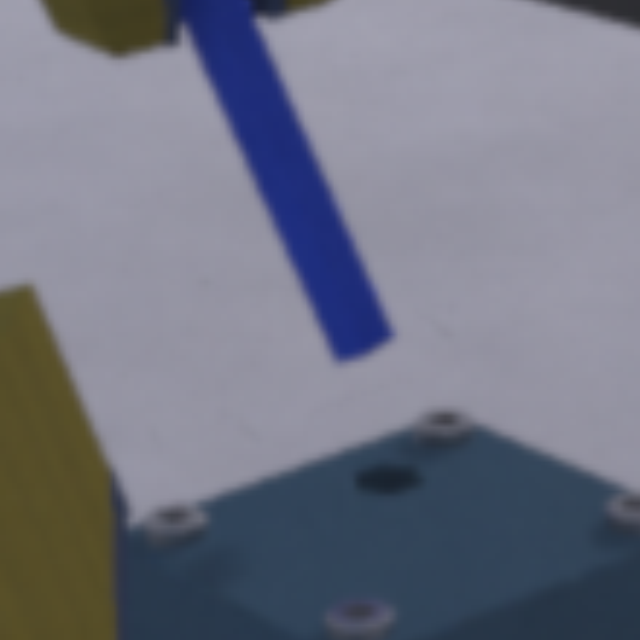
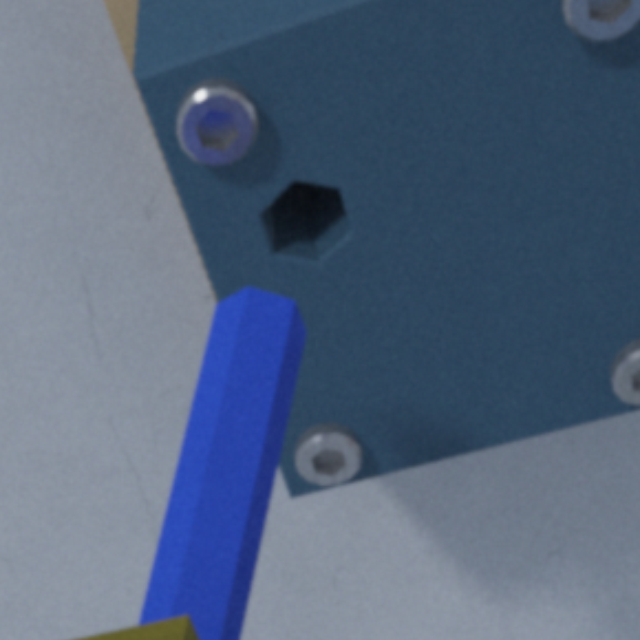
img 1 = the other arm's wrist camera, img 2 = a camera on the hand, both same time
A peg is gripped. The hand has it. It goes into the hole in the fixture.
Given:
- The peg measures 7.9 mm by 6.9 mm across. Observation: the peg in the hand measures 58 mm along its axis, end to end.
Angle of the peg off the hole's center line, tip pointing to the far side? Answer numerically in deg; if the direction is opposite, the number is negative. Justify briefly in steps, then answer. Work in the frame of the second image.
If it were straight, the peg would be seen about 34° from end-on
It's seen about 53° from end-on
Its tail end leans 53 - 34 = 19° to the far side, so its tip points to the near side
Answer: -19
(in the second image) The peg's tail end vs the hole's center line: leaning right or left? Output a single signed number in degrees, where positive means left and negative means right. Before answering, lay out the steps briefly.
Tip at [261, 318]
20 mm back along its center line: [213, 527]
If it were straight, that would be at [267, 475]
The difference has a component of 58.9 px left
At about 13.07 px/mm, that's 58.9 / 13.07 = 4.5 mm
Its tail end leans asin(4.5 / 20) = 13° that way, so its tip points right
Answer: 13
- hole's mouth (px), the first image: [387, 478]
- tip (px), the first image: [364, 346]
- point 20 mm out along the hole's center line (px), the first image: [380, 300]
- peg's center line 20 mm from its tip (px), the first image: [287, 173]
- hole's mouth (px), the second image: [306, 223]
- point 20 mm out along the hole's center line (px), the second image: [316, 359]
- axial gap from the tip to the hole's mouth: 13.5 mm
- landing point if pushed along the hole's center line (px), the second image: [258, 229]
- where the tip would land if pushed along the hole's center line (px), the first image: [369, 465]
